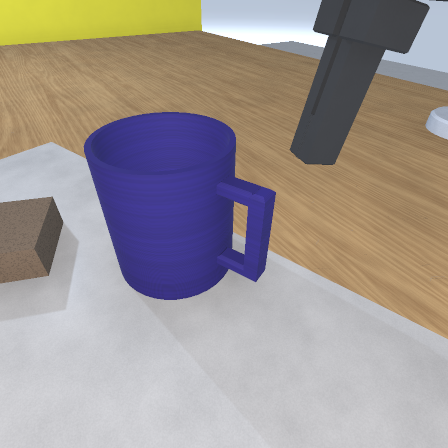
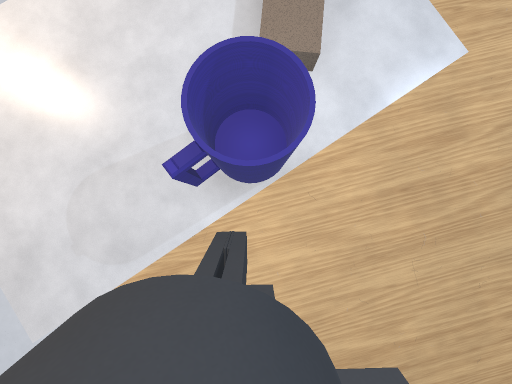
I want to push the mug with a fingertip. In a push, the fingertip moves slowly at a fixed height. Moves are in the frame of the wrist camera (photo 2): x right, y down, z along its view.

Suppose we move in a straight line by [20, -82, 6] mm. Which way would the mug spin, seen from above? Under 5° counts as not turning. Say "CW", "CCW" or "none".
CCW

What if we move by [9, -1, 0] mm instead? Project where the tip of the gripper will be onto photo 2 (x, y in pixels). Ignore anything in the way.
[245, 246]

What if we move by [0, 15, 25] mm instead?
[236, 256]
